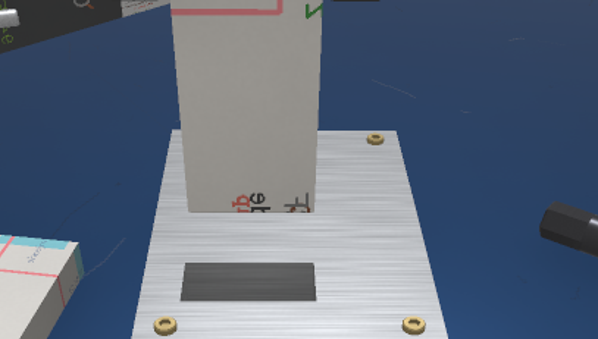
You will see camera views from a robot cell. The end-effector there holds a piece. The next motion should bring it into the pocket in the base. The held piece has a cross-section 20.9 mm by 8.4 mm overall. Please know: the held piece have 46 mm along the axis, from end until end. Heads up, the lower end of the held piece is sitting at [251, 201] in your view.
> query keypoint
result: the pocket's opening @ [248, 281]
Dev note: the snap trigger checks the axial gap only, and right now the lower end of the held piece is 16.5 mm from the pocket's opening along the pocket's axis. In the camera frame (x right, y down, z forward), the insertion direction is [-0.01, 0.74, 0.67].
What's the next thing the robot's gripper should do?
It's lined up and straight, so guide it straight in.
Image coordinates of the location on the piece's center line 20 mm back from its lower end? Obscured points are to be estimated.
[249, 88]
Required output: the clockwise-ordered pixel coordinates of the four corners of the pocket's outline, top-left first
[185, 262], [313, 262], [316, 301], [179, 301]
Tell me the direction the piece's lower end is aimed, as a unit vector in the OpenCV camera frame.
[-0.01, 0.74, 0.67]
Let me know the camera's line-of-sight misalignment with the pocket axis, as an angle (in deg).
53
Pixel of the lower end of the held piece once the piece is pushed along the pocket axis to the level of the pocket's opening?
[253, 278]
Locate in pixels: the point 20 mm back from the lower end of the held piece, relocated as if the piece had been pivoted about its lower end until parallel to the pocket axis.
[249, 88]
